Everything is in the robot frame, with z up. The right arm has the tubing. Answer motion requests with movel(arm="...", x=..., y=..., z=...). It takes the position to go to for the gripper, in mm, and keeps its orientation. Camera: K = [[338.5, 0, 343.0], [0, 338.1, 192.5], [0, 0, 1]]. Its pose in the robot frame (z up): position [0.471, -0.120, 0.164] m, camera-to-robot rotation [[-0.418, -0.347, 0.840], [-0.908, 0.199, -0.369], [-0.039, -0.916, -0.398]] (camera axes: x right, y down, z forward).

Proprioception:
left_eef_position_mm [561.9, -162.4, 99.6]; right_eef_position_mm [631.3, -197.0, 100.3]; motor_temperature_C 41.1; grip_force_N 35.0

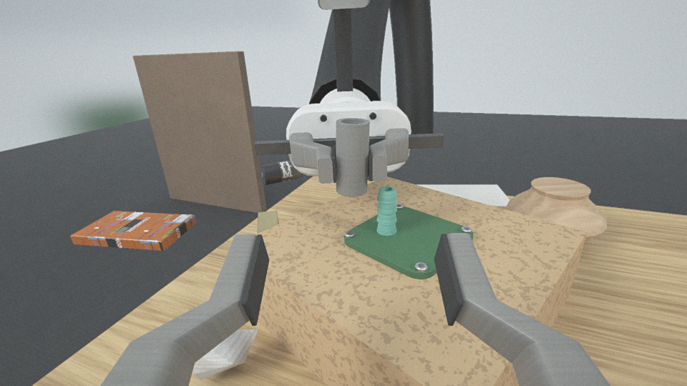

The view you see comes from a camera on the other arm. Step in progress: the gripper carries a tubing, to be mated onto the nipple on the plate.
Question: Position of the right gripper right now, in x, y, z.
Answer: [631.3, -197.0, 100.3]

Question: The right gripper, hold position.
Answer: movel(arm="right", x=631.3, y=-197.0, z=100.3)
